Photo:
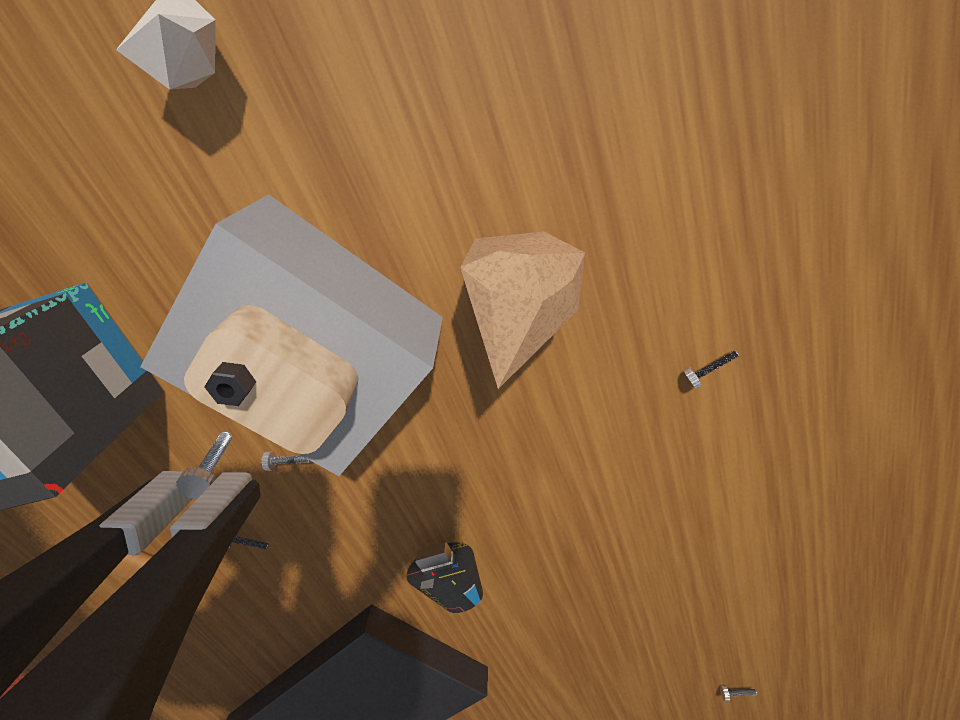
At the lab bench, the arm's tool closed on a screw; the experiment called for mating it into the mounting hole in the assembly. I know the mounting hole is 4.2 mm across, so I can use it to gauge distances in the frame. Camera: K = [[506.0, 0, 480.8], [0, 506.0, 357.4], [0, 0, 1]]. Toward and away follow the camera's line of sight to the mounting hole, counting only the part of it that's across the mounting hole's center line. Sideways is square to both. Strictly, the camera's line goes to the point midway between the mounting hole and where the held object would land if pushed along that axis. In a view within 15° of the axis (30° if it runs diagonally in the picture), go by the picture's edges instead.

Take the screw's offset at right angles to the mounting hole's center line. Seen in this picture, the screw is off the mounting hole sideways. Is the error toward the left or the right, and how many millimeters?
Toward the right, 6.5 mm
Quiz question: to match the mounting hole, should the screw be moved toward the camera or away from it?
Toward it
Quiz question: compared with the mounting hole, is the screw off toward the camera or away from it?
Away from it
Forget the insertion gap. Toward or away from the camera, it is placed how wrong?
Too far away from the camera
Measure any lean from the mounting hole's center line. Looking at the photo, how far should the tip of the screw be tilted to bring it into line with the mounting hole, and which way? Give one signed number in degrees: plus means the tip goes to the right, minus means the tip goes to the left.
3°
